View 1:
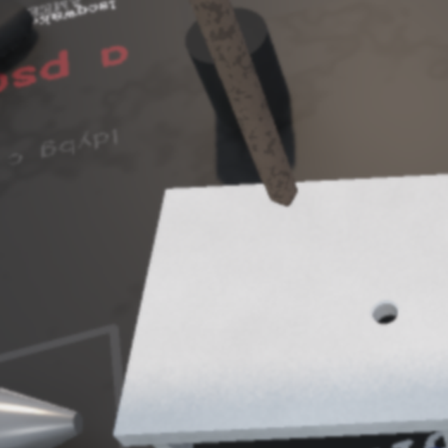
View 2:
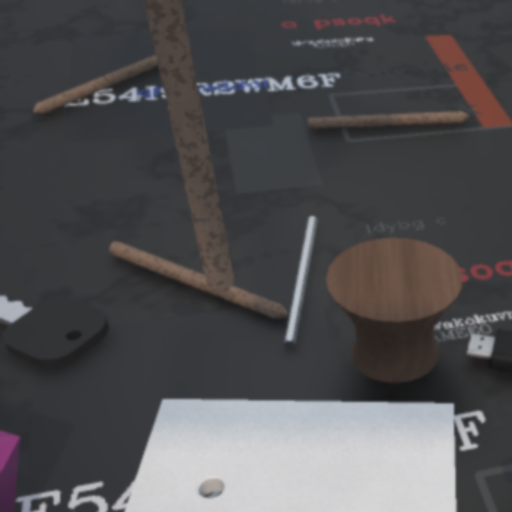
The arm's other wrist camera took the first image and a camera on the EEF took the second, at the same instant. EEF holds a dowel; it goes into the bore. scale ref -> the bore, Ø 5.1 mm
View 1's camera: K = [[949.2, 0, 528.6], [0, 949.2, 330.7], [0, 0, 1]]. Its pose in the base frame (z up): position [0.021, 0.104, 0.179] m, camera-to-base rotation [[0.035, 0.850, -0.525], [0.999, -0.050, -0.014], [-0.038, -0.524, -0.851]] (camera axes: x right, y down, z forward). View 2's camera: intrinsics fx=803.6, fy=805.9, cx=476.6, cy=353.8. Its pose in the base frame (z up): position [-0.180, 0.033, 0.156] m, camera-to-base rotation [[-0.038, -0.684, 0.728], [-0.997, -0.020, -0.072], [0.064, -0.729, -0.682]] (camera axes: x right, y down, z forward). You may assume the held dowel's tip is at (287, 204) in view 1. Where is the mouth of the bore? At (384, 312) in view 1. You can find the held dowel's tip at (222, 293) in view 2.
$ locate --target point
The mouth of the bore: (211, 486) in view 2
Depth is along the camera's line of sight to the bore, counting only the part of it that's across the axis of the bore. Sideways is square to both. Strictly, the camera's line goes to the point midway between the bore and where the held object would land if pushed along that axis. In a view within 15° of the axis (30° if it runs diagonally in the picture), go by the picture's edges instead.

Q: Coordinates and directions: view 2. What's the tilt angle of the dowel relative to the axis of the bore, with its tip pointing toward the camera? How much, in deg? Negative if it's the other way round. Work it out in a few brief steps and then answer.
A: Tip at (222, 293)
30 mm back along its center line: (190, 135)
If it were straight, that would be at (191, 131)
The difference has a component of 3.9 px toward the camera
At about 3.4 px/mm, that's 3.9 / 3.4 = 1.1 mm
Its top leans asin(1.1 / 30) = 2° that way, so its tip points away from the camera
Answer: -2
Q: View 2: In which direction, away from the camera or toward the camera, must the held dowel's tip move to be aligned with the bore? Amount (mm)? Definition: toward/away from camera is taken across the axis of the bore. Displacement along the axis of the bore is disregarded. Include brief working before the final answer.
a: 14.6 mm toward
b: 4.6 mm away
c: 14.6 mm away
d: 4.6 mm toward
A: View 2: tip at (222, 293), bore at (211, 486)
View 1: tip at (287, 204), bore at (384, 312)
Let g be the gap along the axis, d the offset away from view 2's camera, and s the offset to the right in view 2
s ≈ 9.4 mm
In view 2 it looks 30.9 mm out along the axis: 0.64 g + 0.77 d - 0.03 s = 30.9
In view 1 it looks 20.0 mm out along the axis: 0.56 g - 0.82 d - 0.04 s = 20.0
Solving: g = 43.2 mm, d = 4.6 mm
Answer: d
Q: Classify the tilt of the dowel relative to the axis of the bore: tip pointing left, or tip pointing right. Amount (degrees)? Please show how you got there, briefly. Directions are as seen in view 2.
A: Tip at (222, 293)
30 mm back along its center line: (190, 135)
If it were straight, that would be at (191, 131)
The difference has a component of 1.9 px left
At about 7.24 px/mm, that's 1.9 / 7.24 = 0.3 mm
Its top leans asin(0.3 / 30) = 1° that way, so its tip points right
Answer: 1° right
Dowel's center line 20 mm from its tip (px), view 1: (249, 105)
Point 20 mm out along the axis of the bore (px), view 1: (366, 251)
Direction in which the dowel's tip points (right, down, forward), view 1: [0.04, 0.56, 0.83]
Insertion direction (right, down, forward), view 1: [0.04, 0.52, 0.85]
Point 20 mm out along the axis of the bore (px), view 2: (193, 418)
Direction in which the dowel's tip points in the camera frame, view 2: [-0.07, 0.70, 0.71]
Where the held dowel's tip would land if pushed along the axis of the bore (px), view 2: (254, 456)
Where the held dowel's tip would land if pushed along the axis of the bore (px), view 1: (345, 348)
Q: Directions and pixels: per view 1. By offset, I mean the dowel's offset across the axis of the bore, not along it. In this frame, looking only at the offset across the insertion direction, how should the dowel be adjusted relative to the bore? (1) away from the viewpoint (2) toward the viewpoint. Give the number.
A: 1
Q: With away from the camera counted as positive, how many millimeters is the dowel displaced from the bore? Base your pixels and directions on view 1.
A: -5.0 mm
